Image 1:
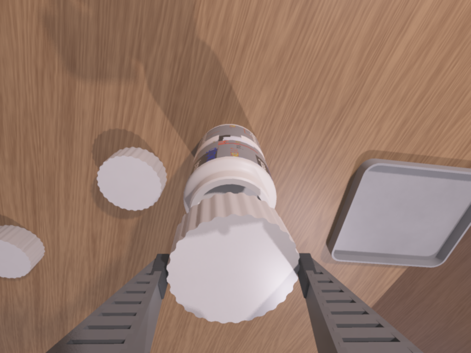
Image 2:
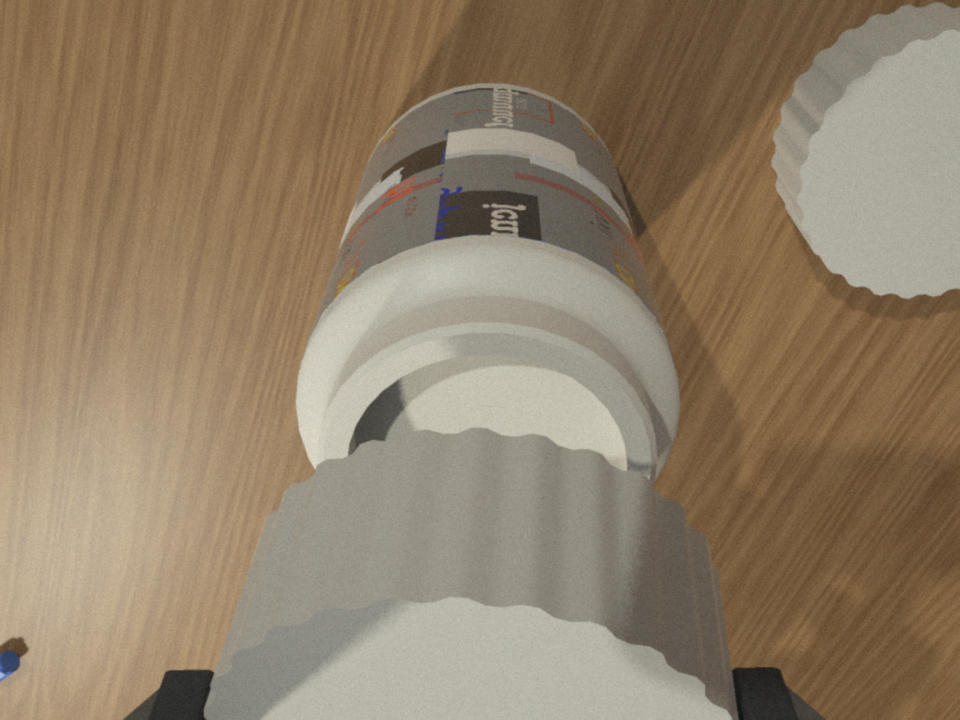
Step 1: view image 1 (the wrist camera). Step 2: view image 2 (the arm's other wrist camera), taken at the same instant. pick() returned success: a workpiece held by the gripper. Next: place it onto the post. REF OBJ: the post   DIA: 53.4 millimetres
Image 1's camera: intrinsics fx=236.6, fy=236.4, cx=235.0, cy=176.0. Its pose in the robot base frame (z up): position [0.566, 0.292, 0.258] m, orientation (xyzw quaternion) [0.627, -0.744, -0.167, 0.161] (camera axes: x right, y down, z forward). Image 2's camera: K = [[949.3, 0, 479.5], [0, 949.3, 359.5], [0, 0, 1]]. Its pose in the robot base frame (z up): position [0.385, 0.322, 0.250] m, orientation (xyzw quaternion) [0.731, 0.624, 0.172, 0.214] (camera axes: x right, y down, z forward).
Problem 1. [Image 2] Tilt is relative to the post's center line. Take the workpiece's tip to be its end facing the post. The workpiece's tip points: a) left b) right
b

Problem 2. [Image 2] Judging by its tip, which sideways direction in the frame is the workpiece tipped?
Right

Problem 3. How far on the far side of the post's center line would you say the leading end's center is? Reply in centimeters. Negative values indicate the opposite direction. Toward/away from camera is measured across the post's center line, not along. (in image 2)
-0.07

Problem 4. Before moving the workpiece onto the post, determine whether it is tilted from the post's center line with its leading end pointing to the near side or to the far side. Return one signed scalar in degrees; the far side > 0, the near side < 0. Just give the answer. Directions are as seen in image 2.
-8

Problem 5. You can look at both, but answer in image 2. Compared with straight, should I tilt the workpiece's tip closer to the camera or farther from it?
Farther from the camera.
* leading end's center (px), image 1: (230, 243)
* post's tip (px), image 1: (230, 213)
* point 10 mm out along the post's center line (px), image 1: (230, 223)
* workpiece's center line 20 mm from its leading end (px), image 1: (234, 268)
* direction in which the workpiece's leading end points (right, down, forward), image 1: [-0.10, -0.33, 0.94]
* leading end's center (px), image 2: (485, 594)
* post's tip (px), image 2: (486, 473)
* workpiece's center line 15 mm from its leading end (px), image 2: (475, 696)
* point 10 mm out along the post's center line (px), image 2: (486, 516)
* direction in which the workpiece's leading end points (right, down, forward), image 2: [0.08, -0.63, 0.77]
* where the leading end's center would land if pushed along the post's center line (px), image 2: (486, 470)
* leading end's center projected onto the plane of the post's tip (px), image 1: (230, 214)

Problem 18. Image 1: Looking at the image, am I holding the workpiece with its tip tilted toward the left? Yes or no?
Yes

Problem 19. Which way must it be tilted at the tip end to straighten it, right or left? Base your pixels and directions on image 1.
right

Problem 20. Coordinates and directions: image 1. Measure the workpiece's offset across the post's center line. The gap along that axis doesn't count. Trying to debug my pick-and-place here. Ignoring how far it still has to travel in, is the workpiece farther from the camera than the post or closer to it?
Farther

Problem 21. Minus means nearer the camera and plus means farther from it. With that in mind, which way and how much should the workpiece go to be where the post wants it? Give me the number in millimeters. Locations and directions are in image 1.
-0.7 mm
